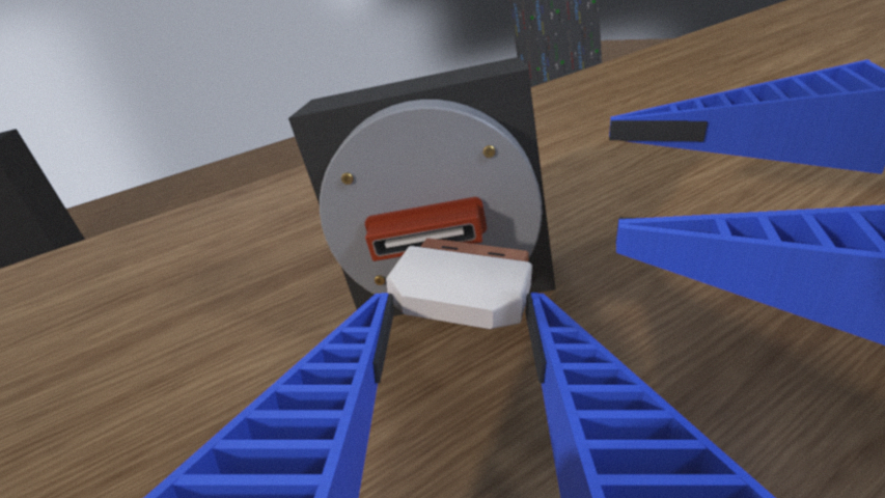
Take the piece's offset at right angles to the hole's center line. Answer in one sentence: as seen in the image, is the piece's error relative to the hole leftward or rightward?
Its error is rightward.

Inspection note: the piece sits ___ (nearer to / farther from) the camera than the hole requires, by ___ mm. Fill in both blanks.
Nearer to, 2 mm

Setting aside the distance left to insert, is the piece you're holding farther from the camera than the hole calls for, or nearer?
Nearer

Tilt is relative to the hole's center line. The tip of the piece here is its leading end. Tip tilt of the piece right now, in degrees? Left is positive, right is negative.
-15°

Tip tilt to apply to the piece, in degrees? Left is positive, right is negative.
+15°

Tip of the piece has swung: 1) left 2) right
2

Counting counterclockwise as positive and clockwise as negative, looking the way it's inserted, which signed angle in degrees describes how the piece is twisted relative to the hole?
-11°

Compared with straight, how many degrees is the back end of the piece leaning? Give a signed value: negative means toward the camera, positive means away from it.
+3°
